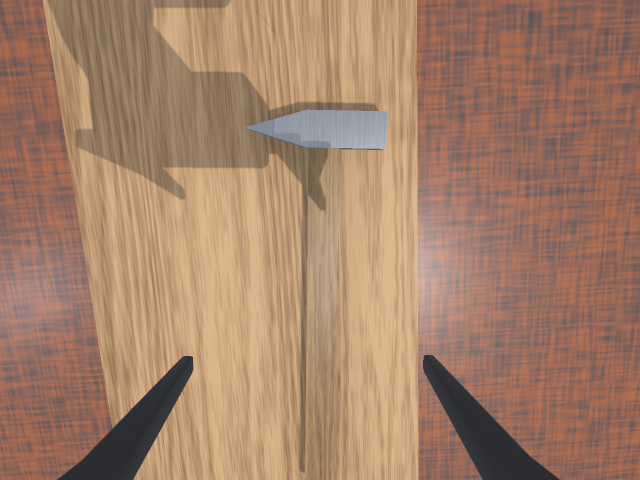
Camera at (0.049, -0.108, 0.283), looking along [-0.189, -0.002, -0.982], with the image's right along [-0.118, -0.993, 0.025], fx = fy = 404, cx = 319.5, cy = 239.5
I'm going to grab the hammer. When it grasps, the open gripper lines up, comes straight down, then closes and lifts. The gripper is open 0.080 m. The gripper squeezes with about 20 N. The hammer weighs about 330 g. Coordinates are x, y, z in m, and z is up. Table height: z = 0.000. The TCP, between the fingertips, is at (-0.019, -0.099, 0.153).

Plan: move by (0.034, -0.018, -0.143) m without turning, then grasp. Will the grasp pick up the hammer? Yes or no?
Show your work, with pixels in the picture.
Open fingertips: (269, 211) and (387, 212)
Their height above the table: 0.010 m
Way in: clear.
The fingers overlap it by 0.007 m from their tips.
Width at the pads: 0.020 m
Once gripped, the pads press on it head-on.
Weight: about 330 g
Center of mass: (327, 165), 0.031 m horizontally from the middle of where it's gripped
The pads can hold that.
Answer: Yes
